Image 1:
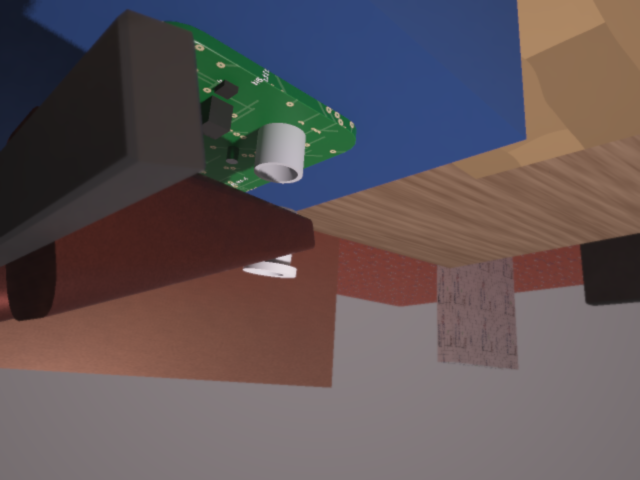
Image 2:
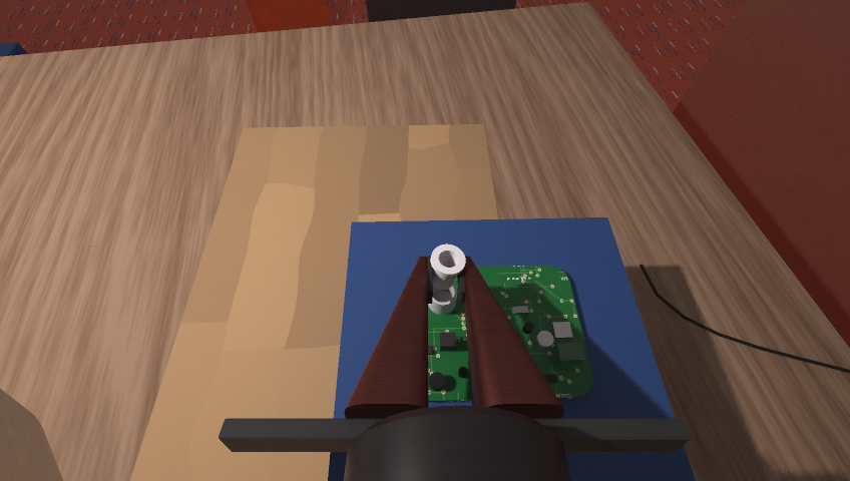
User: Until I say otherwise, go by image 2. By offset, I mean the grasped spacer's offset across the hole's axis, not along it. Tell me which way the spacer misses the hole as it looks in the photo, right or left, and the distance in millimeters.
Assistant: Left, 0.8 millimeters

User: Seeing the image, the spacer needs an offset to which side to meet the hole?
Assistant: The right

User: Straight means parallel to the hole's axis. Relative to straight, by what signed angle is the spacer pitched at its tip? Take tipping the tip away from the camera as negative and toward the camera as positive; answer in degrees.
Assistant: +2°

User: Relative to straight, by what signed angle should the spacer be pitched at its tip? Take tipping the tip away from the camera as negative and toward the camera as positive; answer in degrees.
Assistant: -2°

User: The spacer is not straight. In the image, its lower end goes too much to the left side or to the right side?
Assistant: left

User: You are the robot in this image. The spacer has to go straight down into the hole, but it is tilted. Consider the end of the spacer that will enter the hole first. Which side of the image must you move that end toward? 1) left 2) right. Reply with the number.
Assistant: 2

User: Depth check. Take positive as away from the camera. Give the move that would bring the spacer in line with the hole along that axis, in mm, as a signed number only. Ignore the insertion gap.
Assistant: -0.6

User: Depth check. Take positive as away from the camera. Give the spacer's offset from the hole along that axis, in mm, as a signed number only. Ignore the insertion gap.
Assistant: +0.6

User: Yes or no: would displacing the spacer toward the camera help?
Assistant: Yes
